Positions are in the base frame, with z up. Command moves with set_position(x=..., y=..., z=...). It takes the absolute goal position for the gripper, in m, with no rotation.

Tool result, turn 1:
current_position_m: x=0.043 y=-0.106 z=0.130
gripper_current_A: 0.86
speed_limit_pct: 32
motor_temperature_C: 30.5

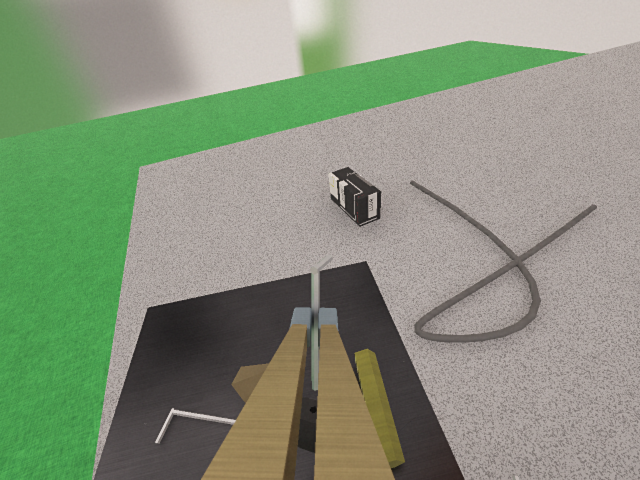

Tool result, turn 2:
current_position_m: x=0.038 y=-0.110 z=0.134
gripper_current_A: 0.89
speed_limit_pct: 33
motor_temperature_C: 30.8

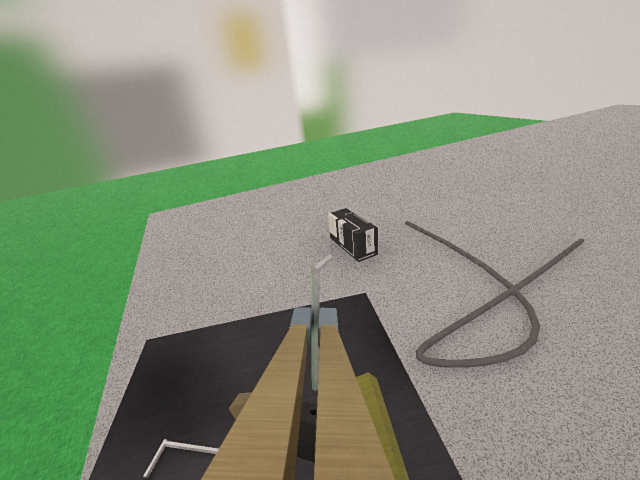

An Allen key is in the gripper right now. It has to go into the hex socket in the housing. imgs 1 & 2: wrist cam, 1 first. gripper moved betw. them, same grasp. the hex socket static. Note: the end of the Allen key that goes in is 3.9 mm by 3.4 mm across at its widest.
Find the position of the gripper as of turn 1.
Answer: x=0.043 y=-0.106 z=0.130
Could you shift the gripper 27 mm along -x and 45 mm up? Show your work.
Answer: Now at x=0.038 y=-0.110 z=0.134
Move by x=-0.027 y=0.000 z=0.045
x: 0.038 - 0.027 = 0.011
y: -0.110 + 0.000 = -0.110
z: 0.134 + 0.045 = 0.179
Answer: set_position(x=0.011, y=-0.110, z=0.179)
